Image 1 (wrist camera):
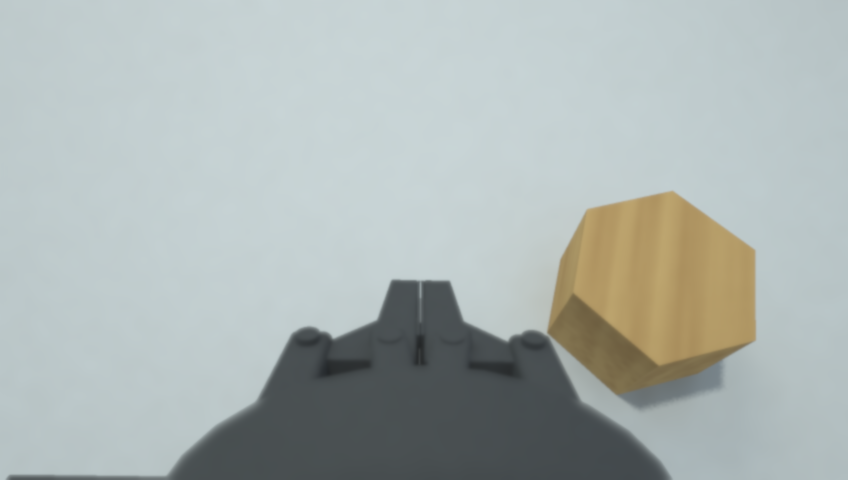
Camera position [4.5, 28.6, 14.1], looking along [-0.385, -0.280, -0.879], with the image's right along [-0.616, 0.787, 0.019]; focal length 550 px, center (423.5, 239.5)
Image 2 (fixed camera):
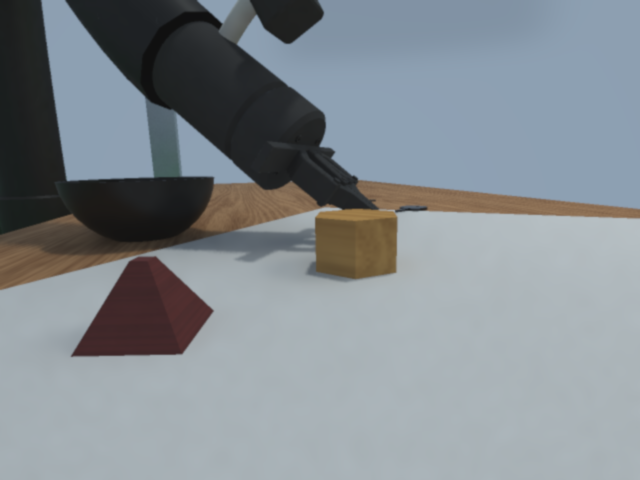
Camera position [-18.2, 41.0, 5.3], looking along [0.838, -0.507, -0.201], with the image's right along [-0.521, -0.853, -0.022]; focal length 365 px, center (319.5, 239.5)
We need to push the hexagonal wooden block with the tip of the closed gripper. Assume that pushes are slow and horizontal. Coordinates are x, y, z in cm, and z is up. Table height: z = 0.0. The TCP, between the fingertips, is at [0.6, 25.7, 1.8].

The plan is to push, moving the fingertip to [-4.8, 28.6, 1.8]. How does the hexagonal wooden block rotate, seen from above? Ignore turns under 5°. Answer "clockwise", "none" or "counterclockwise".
clockwise

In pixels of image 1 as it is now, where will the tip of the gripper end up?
[636, 218]

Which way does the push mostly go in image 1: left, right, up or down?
right

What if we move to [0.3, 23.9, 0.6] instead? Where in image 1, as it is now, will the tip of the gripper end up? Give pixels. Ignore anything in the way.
[373, 273]
